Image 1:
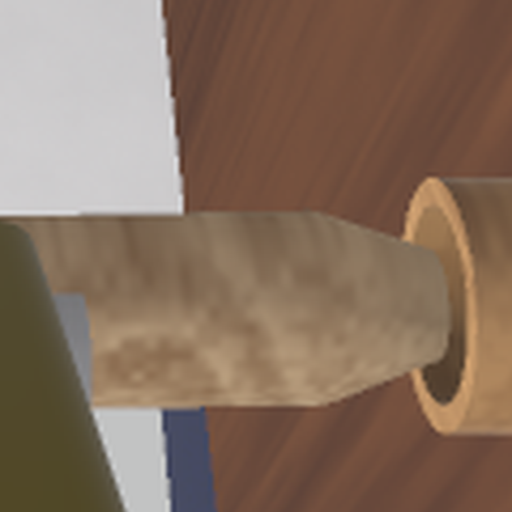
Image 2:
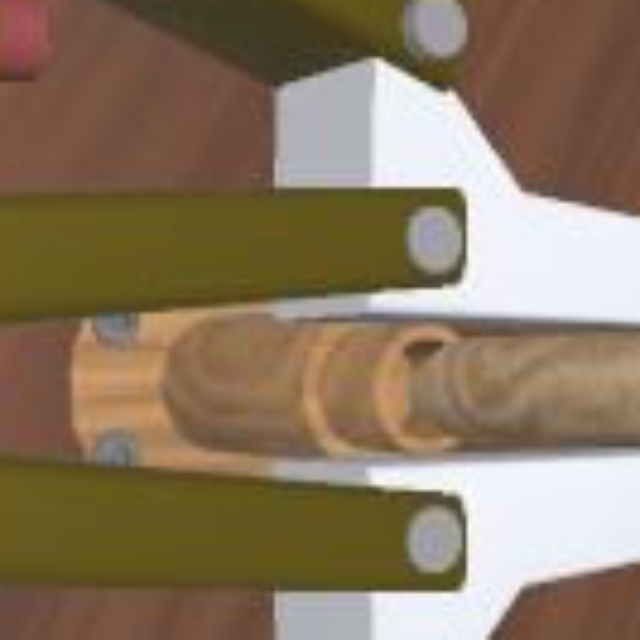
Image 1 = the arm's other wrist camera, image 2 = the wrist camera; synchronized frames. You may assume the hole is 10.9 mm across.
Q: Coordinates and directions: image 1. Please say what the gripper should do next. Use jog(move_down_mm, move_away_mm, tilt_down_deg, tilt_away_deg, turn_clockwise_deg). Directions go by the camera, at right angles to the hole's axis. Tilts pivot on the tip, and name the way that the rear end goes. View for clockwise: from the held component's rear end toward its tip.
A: jog(0.0, 0.0, -1, -1, 0)
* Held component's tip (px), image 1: (433, 304)
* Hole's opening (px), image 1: (437, 304)
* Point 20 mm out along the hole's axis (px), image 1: (71, 306)
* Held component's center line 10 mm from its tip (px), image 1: (250, 308)
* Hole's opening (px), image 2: (429, 389)
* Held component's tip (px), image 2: (430, 389)
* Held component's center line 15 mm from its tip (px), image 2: (522, 389)
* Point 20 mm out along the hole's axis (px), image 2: (554, 393)
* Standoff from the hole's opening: 0.2 mm
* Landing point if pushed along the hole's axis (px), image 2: (429, 389)
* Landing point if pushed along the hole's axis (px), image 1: (437, 304)
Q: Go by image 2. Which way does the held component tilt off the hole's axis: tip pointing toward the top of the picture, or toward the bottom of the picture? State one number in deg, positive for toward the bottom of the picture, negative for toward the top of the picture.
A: 1
